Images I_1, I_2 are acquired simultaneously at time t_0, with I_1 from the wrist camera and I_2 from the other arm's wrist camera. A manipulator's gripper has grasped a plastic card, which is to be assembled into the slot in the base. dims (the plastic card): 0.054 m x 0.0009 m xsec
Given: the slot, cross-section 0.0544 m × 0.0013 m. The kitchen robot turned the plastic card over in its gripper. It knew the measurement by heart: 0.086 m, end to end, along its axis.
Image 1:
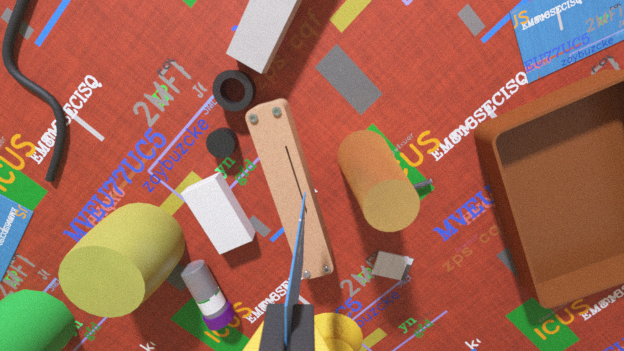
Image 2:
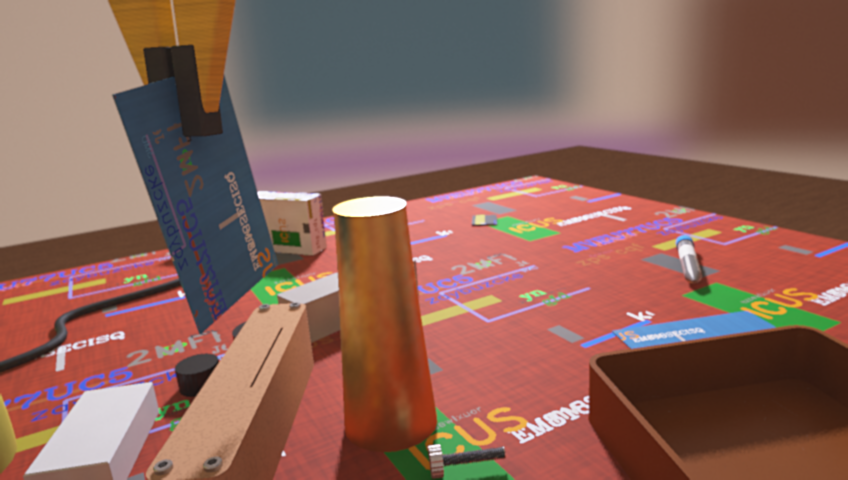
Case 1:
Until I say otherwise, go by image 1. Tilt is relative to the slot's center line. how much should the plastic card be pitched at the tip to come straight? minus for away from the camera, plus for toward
-7.7°
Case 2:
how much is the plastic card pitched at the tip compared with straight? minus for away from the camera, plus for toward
+7.7°
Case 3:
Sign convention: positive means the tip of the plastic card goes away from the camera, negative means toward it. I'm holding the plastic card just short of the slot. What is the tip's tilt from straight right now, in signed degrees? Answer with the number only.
-7.7
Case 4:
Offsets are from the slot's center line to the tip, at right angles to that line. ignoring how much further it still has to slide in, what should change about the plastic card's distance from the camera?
make it closer
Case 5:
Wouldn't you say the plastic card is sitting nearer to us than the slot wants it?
No
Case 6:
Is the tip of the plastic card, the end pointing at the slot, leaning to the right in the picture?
Yes
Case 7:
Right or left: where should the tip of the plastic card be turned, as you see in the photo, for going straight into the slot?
left
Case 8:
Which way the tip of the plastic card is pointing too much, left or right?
It points too much to the right.
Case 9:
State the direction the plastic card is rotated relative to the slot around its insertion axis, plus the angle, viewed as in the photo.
clockwise, 18.4°
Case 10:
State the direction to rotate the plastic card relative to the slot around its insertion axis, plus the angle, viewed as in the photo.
counterclockwise, 18.4°
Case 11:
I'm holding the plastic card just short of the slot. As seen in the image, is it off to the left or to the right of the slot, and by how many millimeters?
To the right, 8 mm
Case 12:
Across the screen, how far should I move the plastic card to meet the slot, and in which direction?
8 mm to the left
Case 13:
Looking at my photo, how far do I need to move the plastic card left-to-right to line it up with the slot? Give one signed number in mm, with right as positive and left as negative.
-8 mm
